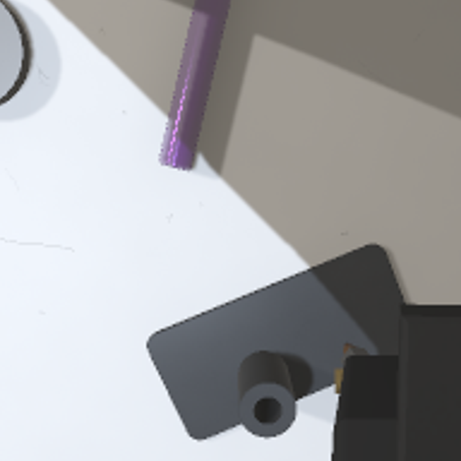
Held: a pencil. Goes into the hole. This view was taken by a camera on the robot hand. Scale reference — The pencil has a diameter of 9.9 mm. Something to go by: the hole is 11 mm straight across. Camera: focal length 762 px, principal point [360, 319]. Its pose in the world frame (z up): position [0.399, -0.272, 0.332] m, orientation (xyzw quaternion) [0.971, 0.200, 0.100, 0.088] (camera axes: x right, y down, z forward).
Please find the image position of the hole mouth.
[268, 410]
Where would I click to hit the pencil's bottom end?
[345, 344]
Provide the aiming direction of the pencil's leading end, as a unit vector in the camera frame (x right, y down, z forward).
[-0.19, -0.26, 0.95]
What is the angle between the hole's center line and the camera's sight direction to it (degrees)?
19.1 degrees
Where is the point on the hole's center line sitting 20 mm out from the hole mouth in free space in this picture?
[270, 429]
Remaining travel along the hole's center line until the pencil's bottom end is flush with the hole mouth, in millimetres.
Unclear at this size: roughly 13 to 44 mm. A closer look would help.
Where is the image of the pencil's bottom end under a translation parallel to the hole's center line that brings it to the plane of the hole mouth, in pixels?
[333, 322]
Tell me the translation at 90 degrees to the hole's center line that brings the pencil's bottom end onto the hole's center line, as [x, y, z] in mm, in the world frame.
[-9.2, -41.2, 0.0]
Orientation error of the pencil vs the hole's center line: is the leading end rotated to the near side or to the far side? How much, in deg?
Unclear from this view: somewhere between 12.0 degrees to the near side and 16.0 degrees to the far side. A closer look or another angle would help.
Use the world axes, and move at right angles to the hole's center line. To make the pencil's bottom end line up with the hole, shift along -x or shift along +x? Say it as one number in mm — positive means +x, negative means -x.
-9
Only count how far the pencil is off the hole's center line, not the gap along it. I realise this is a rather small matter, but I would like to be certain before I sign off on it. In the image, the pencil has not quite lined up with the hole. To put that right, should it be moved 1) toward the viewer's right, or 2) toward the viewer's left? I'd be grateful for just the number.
2
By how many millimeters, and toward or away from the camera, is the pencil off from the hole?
26 mm toward the camera.
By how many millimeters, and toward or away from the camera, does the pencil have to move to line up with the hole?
26 mm away from the camera.
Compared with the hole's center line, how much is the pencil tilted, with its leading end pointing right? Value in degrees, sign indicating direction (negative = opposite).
-0.8
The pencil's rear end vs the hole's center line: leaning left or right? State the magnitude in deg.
right, 0.8 degrees
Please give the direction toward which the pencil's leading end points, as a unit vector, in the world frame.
[-0.05, 0.04, -1.00]
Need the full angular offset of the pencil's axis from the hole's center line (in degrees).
3.5 degrees
